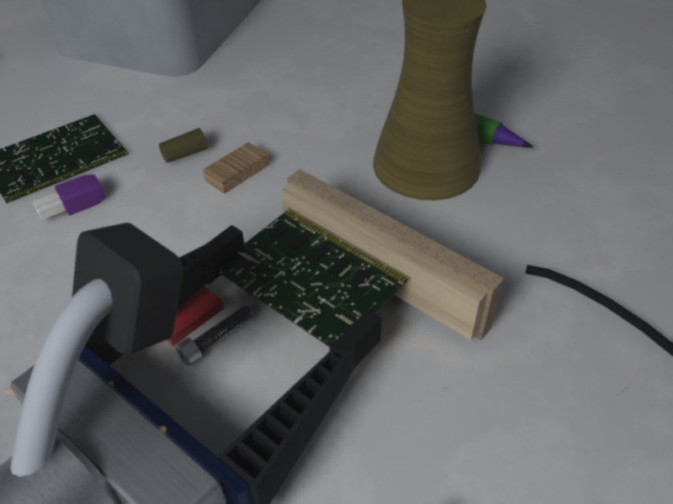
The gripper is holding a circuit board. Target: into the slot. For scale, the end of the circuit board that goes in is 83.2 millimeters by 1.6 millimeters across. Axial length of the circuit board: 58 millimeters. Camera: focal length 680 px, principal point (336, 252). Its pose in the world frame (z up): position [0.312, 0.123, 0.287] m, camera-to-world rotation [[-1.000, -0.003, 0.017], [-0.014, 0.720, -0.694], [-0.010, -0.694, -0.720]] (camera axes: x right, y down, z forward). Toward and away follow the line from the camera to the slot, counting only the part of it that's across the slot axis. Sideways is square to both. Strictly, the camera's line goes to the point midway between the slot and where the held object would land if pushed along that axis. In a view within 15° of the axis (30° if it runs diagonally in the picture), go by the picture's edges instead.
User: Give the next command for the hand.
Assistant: It's lined up and straight, so slide it straight in.

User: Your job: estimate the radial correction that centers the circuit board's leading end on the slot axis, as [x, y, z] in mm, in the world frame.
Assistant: [-0.1, 0.1, 0.0]

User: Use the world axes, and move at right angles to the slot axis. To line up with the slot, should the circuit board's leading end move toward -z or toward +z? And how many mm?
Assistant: 0 mm
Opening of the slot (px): (346, 242)
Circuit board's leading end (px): (344, 243)
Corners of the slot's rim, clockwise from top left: (289, 207), (409, 276), (409, 280), (290, 211)
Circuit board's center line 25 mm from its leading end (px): (314, 269)
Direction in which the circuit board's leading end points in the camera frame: [0.64, -0.56, 0.53]
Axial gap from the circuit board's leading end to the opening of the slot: 1 mm
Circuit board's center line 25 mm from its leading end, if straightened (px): (314, 269)
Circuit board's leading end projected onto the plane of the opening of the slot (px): (346, 242)
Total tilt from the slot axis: 0°
